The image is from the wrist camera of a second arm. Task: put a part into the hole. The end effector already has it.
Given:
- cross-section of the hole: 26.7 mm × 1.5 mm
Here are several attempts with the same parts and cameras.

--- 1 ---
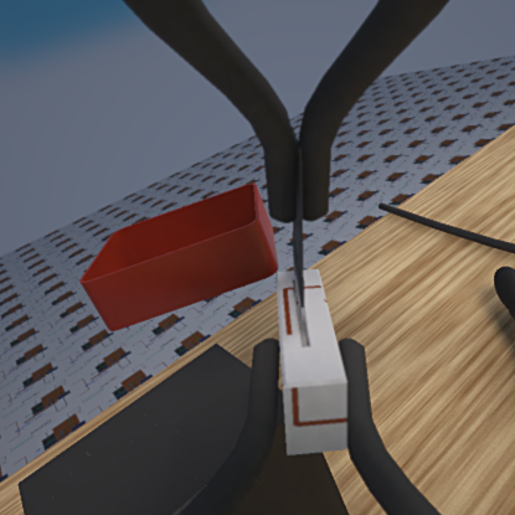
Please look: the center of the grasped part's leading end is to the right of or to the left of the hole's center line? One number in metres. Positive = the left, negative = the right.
0.0002
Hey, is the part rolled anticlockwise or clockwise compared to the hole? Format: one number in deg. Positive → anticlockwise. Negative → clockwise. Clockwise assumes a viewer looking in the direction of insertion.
0
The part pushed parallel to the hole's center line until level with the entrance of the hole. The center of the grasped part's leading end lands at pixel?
[298, 296]
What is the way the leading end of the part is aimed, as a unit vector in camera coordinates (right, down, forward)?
[0.01, 0.93, 0.38]

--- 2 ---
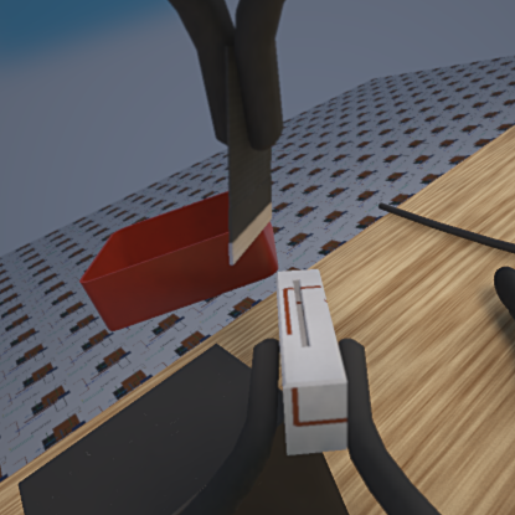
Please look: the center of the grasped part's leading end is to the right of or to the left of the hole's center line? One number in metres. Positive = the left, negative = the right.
0.0088
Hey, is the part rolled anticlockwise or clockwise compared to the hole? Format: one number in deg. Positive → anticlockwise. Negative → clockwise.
-16
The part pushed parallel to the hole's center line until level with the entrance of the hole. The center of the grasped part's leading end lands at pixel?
[259, 311]
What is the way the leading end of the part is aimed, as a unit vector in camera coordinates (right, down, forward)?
[-0.04, 0.93, 0.36]

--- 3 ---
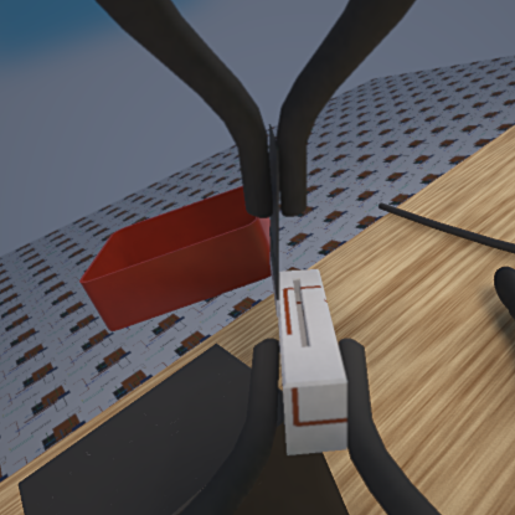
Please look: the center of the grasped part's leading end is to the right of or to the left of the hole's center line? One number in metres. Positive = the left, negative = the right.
0.0055
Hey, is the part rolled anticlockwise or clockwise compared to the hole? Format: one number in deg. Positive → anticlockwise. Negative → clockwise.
2
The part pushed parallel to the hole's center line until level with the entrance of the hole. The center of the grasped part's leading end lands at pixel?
[274, 287]
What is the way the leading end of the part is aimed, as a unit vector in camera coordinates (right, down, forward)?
[-0.02, 0.92, 0.39]
